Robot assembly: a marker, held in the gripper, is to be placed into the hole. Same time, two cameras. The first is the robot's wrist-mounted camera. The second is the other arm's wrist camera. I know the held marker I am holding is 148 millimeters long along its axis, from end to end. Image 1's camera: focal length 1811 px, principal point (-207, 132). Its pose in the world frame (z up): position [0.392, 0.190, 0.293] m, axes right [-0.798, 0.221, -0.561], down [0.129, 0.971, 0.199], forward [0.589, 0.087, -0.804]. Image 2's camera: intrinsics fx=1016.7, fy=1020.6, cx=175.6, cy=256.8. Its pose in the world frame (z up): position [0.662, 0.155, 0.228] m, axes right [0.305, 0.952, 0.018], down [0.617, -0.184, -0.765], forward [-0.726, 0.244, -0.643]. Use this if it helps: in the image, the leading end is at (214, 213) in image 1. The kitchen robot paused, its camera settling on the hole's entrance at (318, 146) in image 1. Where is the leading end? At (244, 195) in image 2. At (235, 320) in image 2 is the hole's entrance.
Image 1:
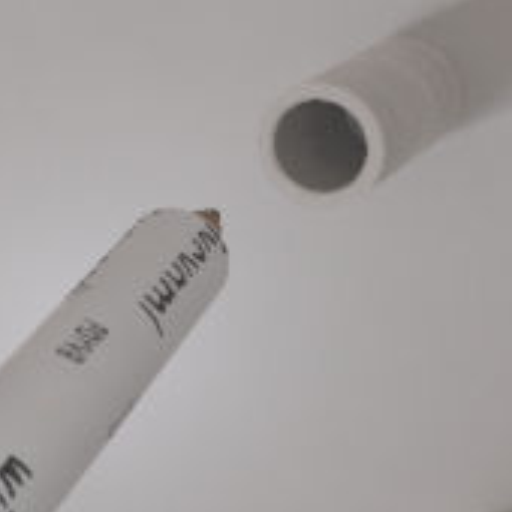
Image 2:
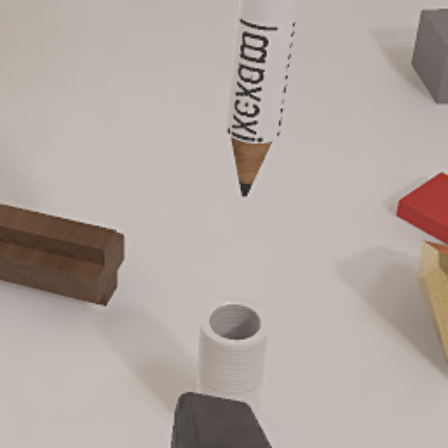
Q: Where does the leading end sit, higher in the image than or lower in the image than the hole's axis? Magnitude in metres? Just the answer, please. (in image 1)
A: 0.000 m
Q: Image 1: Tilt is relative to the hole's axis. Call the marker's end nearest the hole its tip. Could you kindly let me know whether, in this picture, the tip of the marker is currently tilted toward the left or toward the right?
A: The tip is tilted toward the left.
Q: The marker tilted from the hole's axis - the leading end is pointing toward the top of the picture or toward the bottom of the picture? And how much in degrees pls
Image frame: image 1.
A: 3° up
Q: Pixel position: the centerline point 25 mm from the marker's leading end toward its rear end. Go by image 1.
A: (156, 282)
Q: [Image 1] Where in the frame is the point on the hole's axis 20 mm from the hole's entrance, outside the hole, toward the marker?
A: (269, 177)
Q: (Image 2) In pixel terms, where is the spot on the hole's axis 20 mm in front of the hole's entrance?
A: (239, 261)
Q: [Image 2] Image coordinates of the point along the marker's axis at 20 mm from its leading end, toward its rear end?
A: (254, 118)
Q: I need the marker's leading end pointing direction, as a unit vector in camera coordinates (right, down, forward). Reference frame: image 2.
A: [-0.07, 0.83, 0.55]
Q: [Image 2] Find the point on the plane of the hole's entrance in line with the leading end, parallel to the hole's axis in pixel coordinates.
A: (234, 319)
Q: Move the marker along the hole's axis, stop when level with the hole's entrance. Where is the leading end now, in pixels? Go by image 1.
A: (320, 147)
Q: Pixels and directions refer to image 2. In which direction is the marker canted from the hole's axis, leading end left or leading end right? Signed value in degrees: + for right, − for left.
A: -3
